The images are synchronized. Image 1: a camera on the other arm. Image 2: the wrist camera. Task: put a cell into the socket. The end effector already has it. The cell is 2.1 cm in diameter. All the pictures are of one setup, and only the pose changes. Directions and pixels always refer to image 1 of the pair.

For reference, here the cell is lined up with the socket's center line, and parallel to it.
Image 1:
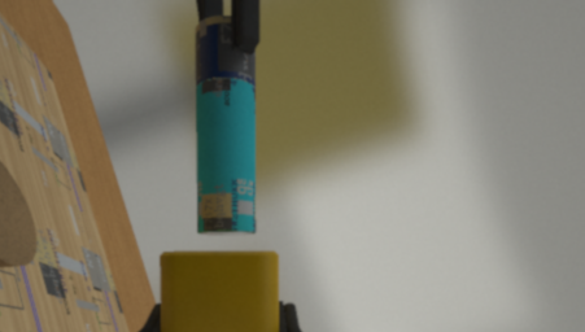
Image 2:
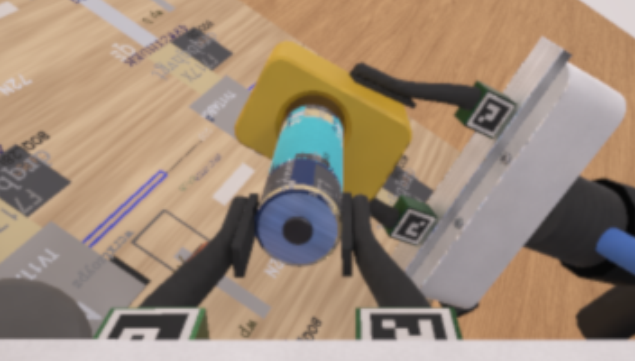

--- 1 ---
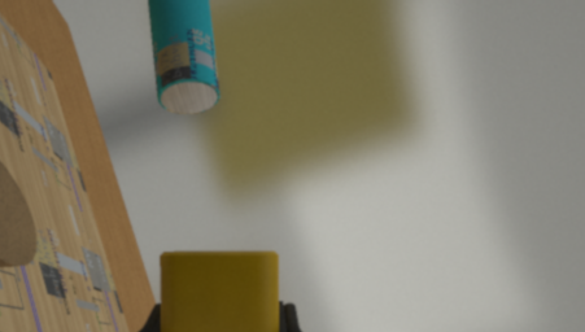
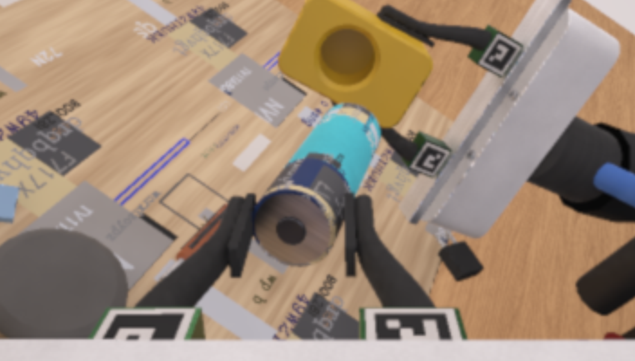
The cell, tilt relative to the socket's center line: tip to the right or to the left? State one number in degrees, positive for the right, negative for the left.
5
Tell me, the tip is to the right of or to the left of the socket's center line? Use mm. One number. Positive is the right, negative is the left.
-12.5
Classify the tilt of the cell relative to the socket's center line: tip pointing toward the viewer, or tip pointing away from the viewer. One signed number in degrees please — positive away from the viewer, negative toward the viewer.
-10

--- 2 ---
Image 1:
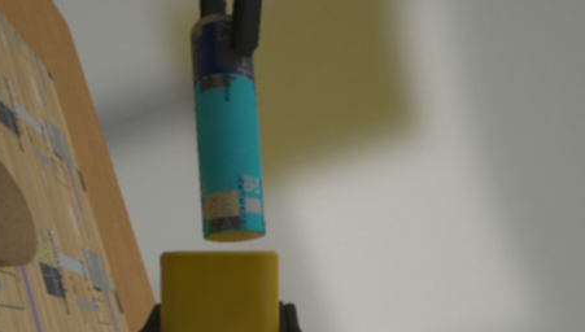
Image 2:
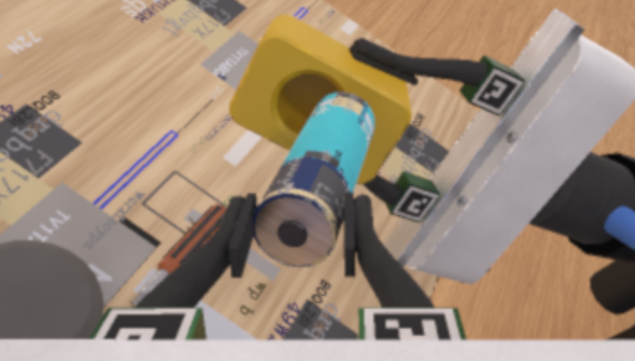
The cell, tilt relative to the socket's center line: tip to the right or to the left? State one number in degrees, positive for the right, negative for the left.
3
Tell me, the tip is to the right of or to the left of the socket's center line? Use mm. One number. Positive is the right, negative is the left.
2.7
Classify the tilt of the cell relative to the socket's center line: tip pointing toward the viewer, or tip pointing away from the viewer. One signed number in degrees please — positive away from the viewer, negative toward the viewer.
-7

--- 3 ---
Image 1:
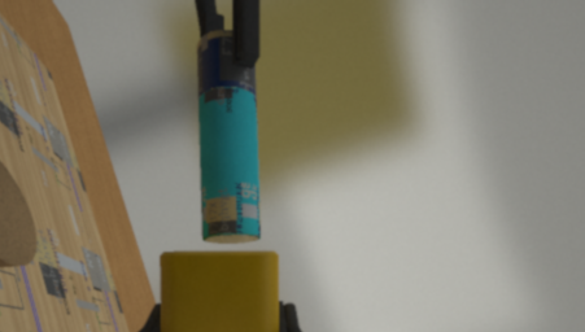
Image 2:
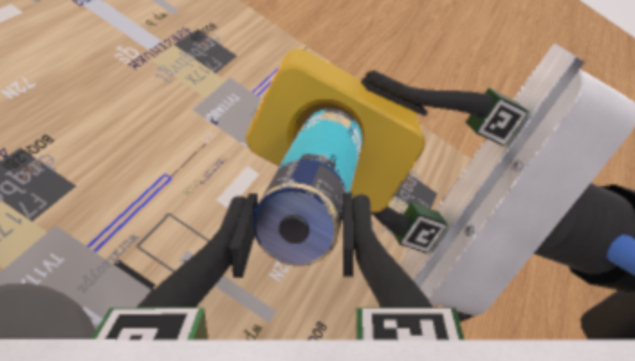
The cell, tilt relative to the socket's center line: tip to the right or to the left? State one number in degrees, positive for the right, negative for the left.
1
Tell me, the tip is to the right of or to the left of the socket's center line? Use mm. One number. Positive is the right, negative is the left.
1.7
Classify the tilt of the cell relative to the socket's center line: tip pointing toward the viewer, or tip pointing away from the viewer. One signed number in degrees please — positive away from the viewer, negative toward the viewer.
-6

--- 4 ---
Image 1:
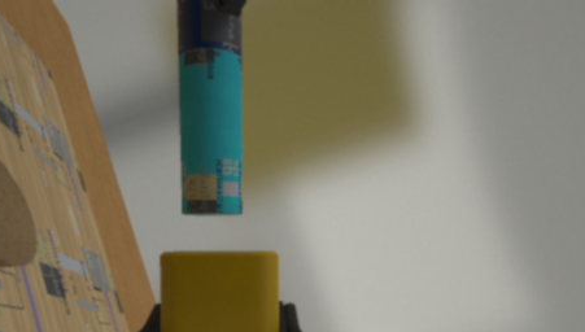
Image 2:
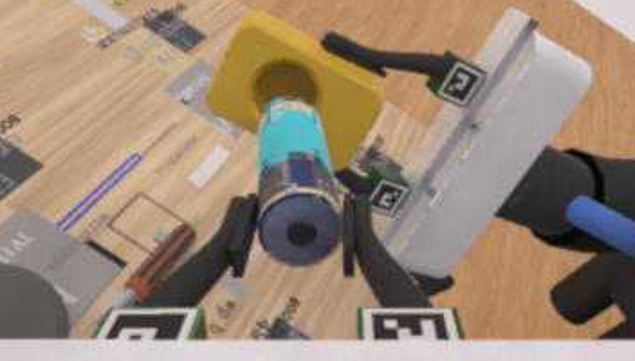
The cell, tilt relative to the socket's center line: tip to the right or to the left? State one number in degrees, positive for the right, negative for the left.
0
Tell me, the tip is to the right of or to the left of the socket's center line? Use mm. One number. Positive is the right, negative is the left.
-5.1
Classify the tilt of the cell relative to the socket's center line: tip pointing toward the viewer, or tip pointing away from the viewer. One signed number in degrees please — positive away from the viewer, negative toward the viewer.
5
